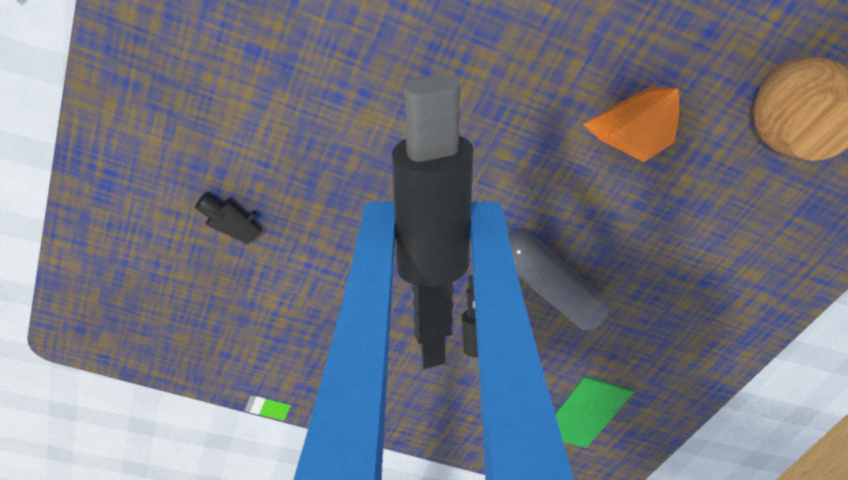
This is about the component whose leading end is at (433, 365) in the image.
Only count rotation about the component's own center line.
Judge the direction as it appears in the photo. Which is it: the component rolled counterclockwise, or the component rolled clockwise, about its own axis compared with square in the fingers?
counterclockwise
